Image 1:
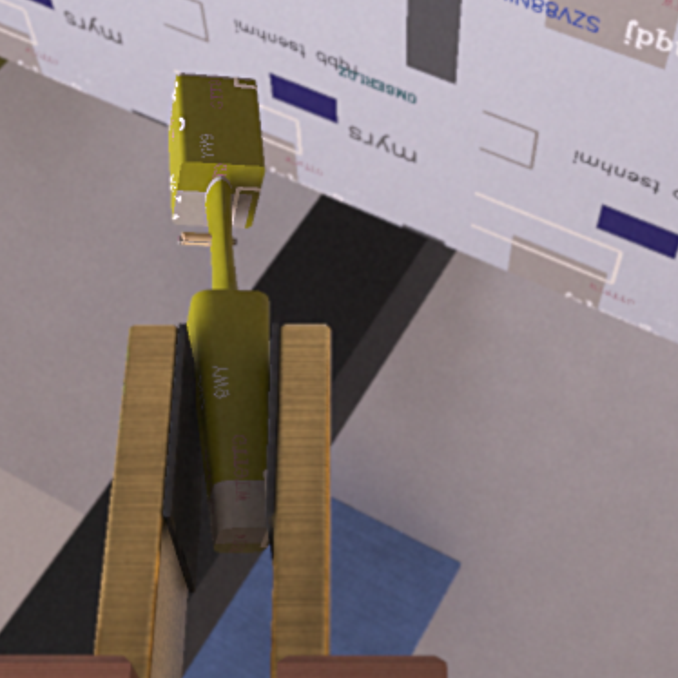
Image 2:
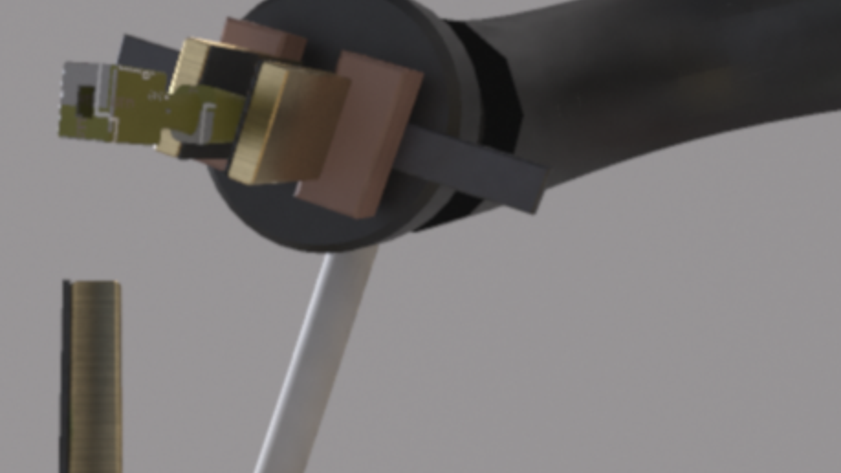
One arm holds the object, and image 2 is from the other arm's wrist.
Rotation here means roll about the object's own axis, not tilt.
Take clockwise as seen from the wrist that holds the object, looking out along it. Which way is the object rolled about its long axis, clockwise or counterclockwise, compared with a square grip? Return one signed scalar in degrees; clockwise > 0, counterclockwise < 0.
13
